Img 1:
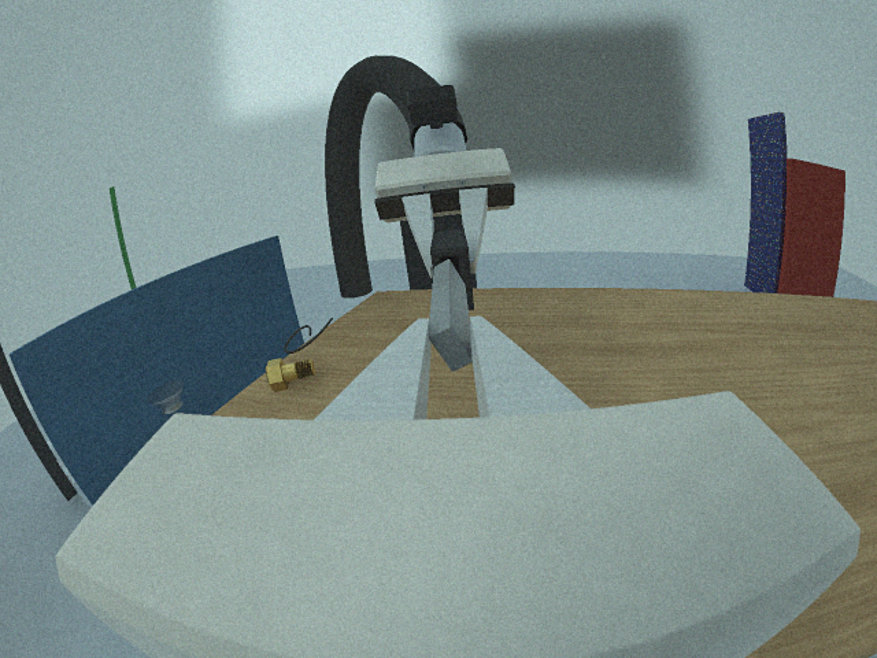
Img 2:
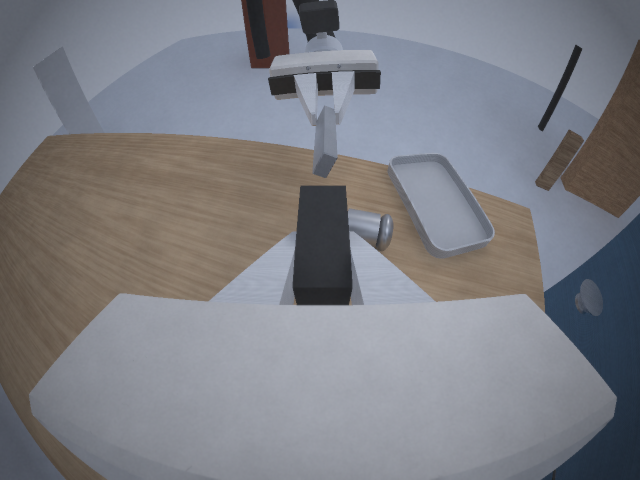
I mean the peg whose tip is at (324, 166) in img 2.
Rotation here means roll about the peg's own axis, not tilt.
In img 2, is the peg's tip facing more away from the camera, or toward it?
toward
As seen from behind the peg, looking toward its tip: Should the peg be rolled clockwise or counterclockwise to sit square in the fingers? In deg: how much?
clockwise, 28 degrees
